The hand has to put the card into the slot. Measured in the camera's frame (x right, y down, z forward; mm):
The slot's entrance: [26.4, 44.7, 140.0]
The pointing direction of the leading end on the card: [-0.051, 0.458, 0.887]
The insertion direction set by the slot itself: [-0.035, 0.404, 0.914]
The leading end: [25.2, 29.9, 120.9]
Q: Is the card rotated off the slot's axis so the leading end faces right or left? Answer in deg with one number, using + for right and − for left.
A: -1
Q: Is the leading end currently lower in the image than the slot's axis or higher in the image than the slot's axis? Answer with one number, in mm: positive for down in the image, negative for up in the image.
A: -5.9
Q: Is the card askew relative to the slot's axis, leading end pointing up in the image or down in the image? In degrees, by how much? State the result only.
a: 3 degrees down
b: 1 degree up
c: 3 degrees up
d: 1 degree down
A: a
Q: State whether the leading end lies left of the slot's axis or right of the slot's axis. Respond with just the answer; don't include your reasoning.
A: left
